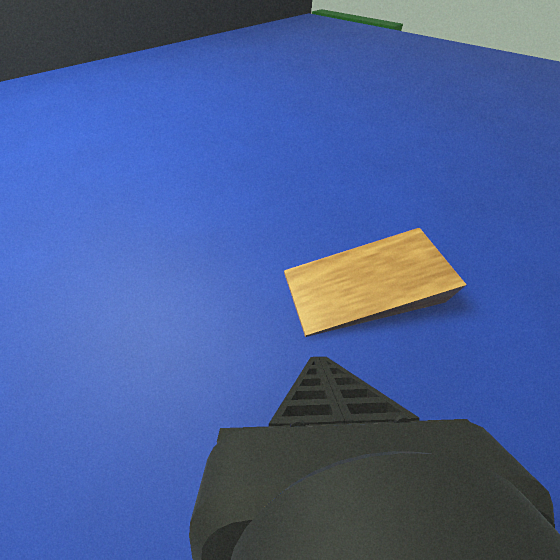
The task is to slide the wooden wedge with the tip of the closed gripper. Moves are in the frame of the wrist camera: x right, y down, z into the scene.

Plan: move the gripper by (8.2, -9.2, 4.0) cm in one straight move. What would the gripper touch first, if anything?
The wooden wedge
